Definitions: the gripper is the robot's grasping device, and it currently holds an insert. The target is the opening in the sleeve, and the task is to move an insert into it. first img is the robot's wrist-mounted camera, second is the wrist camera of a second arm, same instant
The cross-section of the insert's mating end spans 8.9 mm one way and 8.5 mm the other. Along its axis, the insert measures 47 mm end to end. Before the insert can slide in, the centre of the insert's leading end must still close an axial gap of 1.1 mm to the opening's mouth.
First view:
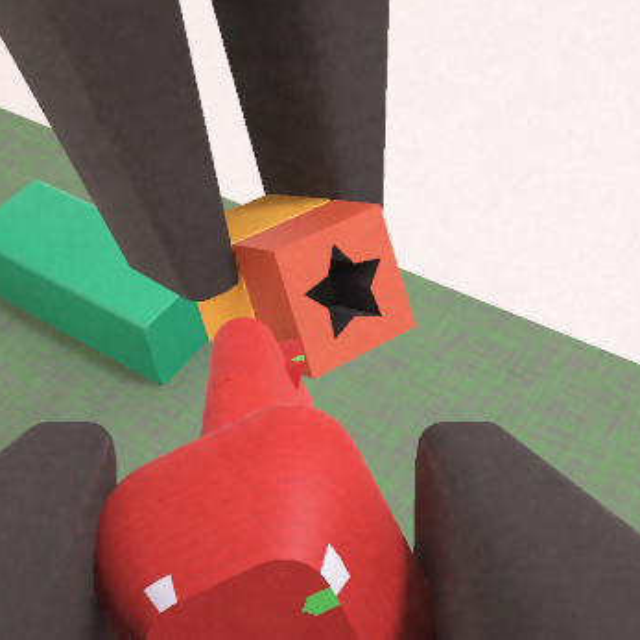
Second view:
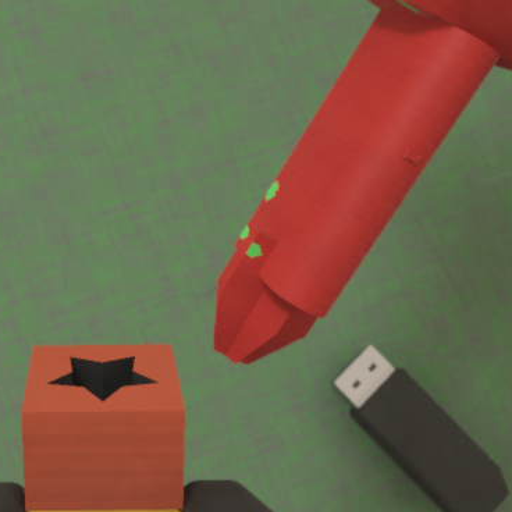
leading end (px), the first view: x=265, y=355
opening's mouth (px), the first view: x=347, y=290
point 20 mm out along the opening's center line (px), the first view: x=477, y=319
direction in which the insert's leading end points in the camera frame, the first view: [0.01, -0.17, 0.99]
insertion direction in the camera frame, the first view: [-0.46, 0.00, 0.89]
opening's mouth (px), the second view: x=102, y=375
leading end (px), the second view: x=228, y=353
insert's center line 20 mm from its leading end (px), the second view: x=359, y=151
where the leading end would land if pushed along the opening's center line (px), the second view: x=228, y=365
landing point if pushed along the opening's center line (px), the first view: x=259, y=353
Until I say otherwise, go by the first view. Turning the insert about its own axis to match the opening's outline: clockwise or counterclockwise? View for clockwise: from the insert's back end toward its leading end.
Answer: clockwise
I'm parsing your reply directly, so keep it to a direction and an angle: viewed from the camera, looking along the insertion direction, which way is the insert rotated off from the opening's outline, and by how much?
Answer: counterclockwise 10°
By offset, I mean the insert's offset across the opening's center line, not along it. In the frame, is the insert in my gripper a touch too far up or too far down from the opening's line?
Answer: down
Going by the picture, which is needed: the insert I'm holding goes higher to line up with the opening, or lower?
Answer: higher
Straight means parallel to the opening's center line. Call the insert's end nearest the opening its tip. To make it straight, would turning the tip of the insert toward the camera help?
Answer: Yes
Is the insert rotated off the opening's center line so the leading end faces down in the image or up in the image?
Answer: up
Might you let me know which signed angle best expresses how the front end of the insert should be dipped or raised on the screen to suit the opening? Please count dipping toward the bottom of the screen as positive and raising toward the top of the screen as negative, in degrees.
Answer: +17°
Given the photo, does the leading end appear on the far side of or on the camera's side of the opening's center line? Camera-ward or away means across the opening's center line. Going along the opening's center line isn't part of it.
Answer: camera's side
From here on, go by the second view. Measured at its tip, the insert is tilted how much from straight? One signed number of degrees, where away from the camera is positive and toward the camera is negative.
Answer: -3°
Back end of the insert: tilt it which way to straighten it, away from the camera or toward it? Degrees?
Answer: Toward the camera, 3°
